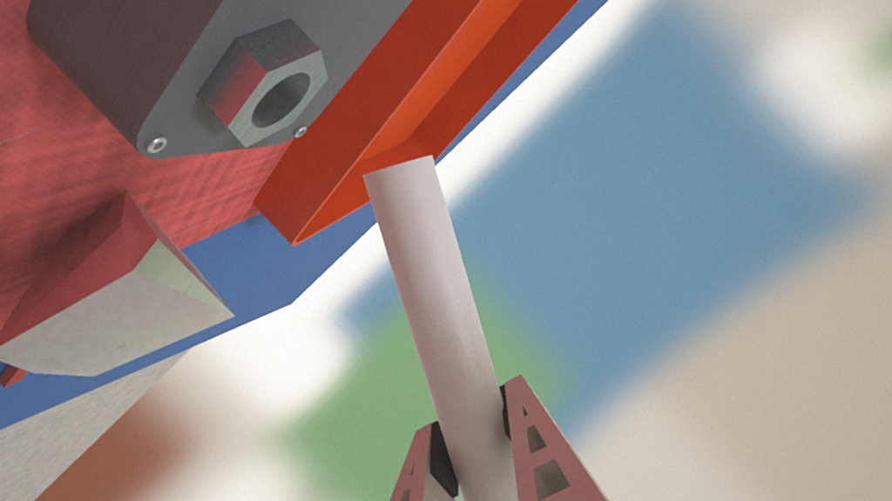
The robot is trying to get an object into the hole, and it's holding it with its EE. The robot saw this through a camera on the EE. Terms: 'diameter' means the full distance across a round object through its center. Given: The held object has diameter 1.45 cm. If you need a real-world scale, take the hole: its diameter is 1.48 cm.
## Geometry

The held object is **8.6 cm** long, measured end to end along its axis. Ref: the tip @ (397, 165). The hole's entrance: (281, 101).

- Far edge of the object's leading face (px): (399, 165)
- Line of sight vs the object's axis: 89°
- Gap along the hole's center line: 25 mm
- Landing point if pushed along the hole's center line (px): (312, 75)

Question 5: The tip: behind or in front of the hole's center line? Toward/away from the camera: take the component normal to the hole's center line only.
Behind

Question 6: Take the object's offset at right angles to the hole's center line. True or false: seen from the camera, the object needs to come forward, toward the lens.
True

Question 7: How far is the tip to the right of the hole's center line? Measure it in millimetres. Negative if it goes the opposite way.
+8

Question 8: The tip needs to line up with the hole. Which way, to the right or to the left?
Left

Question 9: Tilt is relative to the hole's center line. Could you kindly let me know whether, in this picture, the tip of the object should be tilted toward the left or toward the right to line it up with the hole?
The tip should be tilted toward the left.

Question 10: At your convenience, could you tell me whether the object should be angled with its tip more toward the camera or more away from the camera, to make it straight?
Away
